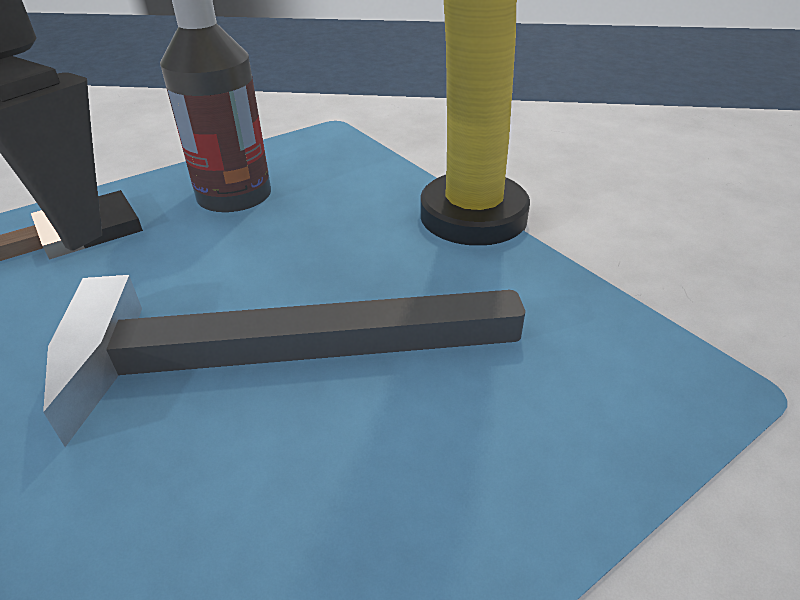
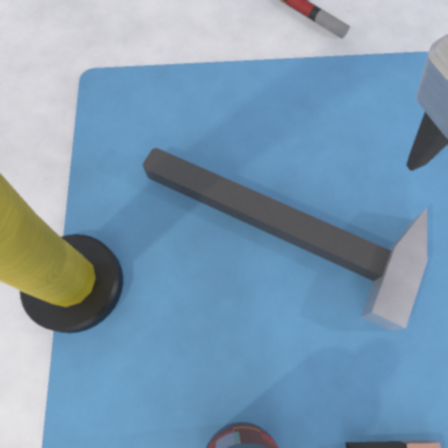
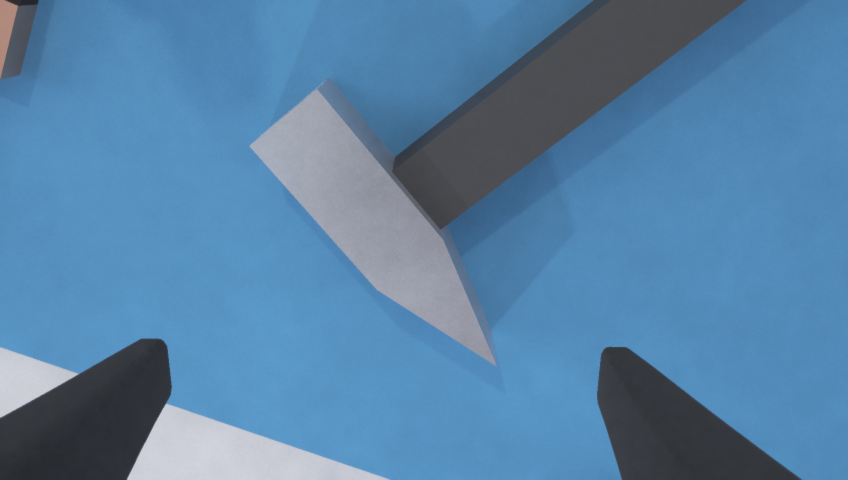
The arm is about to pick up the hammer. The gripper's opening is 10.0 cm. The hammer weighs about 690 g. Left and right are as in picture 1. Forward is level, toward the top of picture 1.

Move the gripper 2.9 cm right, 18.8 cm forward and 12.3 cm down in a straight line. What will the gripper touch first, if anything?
The bottle
